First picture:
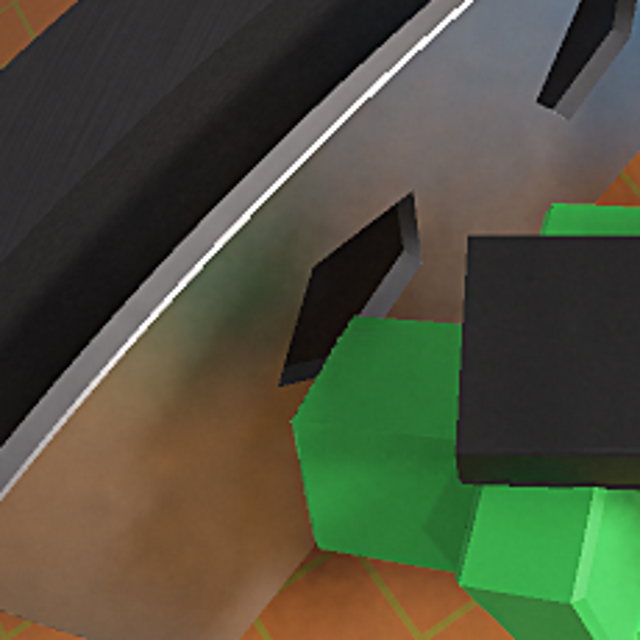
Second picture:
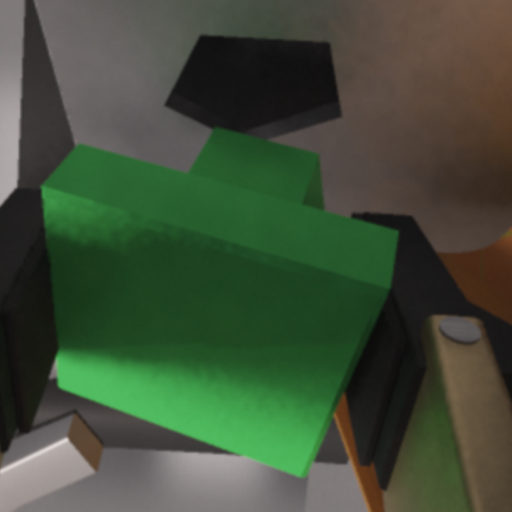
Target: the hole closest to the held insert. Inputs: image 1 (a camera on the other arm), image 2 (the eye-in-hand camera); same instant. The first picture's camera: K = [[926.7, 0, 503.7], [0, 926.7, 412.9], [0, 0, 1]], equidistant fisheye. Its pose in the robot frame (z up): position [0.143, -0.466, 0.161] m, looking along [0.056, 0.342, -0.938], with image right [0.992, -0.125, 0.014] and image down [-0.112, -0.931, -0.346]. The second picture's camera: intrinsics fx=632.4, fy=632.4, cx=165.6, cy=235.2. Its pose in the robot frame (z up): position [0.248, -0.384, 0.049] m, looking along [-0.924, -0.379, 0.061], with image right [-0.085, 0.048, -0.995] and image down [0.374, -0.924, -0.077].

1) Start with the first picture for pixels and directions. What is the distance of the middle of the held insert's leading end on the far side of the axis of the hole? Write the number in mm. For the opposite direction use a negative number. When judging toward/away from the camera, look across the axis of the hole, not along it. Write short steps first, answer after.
The first picture: leading end at (344,434), hole at (356,296)
The second picture: leading end at (255,193), hole at (255,93)
Let g be the gap along the axis, d the offset away from the first picture's camera, and s the offset downward in the first picture
s ≈ 16.9 mm
In the first picture it looks 9.3 mm out along the axis: 0.92 g + 0.39 d - 0.03 s = 9.3
In the second picture it looks 1.0 mm across the axis (right is positive): 0.99 d + 0.17 s = 1.0
Solving: g = 11.5 mm, d = -1.9 mm
Answer: -1.9

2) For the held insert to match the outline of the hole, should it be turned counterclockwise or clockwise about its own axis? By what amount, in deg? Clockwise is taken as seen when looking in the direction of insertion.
0 deg

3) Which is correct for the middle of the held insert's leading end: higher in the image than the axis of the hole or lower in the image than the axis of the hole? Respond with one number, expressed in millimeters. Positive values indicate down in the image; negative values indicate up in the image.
16.9

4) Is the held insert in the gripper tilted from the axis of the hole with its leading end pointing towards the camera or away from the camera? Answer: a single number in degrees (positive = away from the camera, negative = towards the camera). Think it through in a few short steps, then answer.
If it were straight, the held insert would be seen about 72° from end-on
It's seen about 63° from end-on
Its rear end leans 72 - 63 = 9° towards the camera, so its leading end points away from the camera
Answer: 9

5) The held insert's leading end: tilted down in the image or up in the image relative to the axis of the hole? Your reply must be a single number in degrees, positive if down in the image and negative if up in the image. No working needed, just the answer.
27

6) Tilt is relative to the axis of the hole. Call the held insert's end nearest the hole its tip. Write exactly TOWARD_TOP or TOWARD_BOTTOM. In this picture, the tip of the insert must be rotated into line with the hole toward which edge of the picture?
TOWARD_TOP

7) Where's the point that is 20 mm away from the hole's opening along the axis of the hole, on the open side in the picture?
(466,372)

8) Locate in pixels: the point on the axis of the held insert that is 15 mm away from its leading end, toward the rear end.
(444,447)

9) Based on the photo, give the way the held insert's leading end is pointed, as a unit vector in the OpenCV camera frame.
[-0.95, -0.10, 0.30]

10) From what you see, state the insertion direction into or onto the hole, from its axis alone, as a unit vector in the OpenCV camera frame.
[-0.81, -0.56, 0.19]

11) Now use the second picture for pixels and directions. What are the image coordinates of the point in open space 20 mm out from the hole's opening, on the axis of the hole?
(250,190)

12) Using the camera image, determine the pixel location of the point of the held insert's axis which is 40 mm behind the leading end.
(190,342)

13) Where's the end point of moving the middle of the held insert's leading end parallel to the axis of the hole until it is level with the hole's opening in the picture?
(257,145)

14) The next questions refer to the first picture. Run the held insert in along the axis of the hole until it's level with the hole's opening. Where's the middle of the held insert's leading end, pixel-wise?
(284,389)

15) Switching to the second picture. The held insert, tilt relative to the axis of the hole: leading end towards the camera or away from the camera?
away

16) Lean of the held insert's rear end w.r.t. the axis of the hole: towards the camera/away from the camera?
towards
